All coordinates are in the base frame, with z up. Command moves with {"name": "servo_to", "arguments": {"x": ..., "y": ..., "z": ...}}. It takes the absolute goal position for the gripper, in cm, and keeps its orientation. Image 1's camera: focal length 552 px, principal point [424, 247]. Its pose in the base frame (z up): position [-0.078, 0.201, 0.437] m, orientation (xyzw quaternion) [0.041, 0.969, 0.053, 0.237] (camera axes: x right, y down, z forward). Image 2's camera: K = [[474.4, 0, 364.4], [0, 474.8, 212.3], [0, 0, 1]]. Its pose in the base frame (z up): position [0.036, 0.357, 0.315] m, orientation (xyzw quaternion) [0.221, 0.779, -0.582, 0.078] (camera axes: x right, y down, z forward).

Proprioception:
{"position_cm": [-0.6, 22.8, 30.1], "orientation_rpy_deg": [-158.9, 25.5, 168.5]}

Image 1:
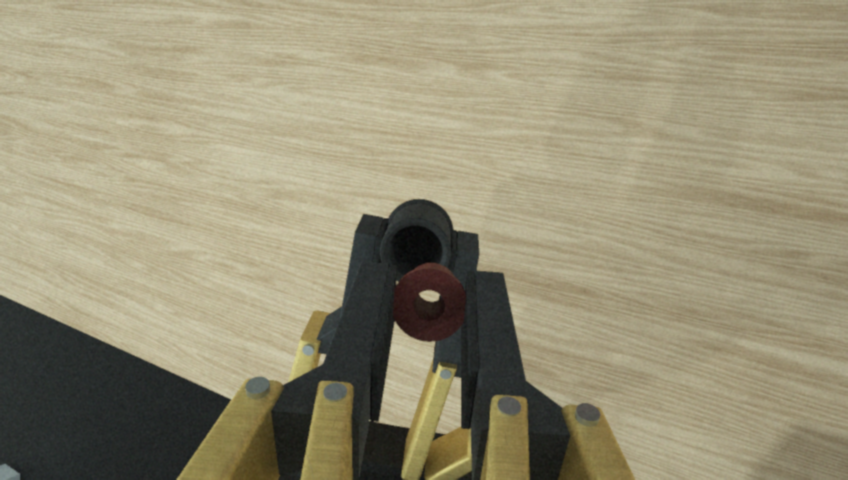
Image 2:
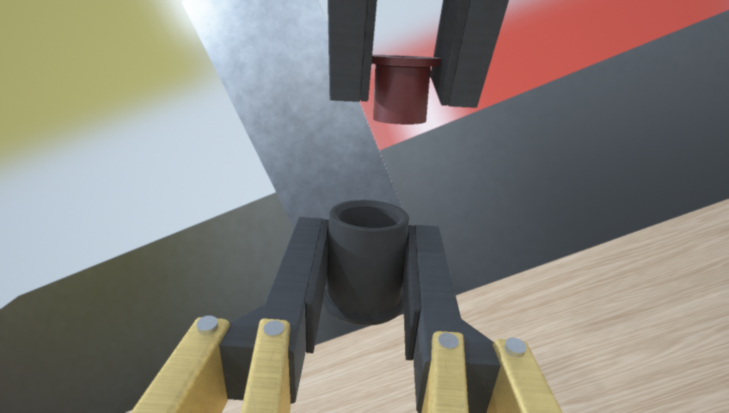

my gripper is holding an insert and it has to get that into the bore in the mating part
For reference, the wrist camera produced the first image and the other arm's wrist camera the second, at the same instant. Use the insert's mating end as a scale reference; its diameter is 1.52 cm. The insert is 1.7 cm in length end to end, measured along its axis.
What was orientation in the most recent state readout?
[-158.9, 25.5, 168.5]

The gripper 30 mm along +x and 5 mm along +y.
{"name": "servo_to", "arguments": {"x": 2.4, "y": 23.3, "z": 30.1}}

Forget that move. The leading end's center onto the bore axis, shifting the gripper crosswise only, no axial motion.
{"name": "servo_to", "arguments": {"x": -0.1, "y": 22.5, "z": 30.4}}
